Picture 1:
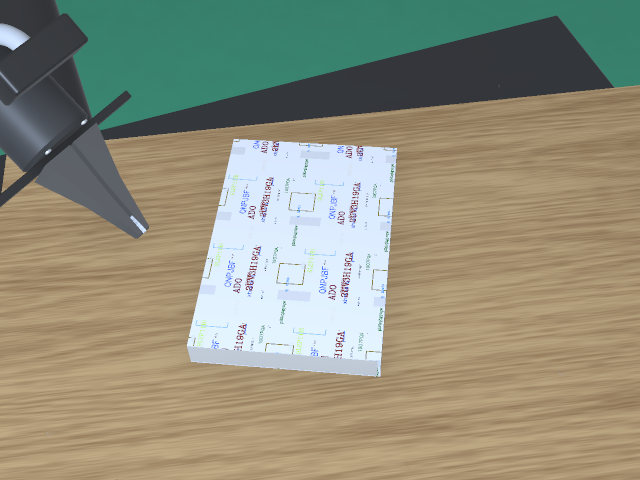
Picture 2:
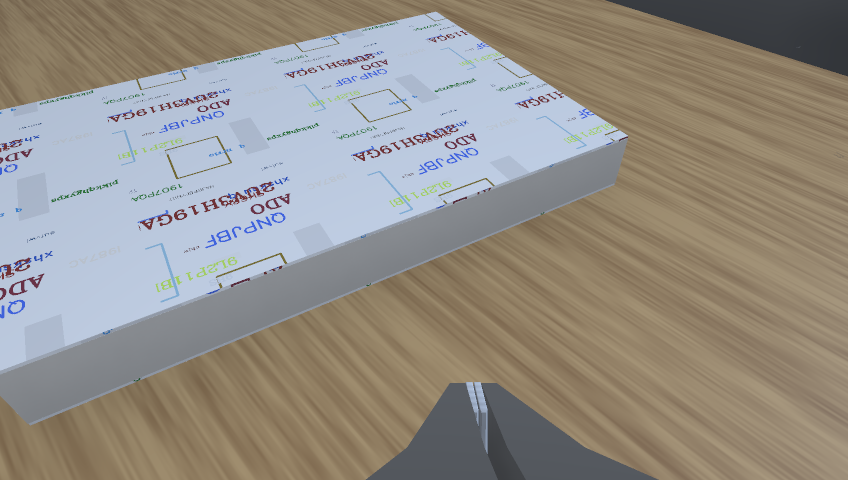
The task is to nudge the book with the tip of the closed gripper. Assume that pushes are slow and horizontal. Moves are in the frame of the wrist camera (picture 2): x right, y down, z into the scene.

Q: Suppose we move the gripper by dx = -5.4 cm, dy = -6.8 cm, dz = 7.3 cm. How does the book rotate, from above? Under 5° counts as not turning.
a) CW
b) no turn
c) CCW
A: b

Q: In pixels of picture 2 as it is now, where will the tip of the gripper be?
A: (300, 149)

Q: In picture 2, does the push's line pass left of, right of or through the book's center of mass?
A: Through it

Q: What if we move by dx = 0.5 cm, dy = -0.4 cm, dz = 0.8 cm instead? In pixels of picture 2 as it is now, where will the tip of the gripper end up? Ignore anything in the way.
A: (492, 374)

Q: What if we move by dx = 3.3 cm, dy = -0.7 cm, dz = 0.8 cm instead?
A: (607, 363)
